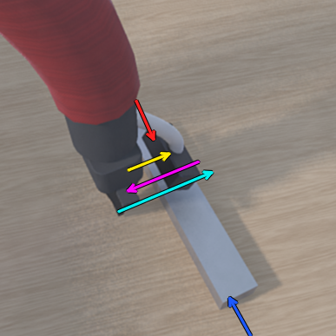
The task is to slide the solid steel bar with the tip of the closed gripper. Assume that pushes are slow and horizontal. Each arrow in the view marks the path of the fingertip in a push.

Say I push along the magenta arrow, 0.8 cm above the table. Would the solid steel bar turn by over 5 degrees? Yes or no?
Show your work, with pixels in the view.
The push goes from (198, 161) to (128, 190).
In the view, it goes mostly left.
The center of mass is at (186, 205).
The push's line passes above the center of mass.
Pushing left, above the center of mass, turns it counterclockwise.
Answer: Yes
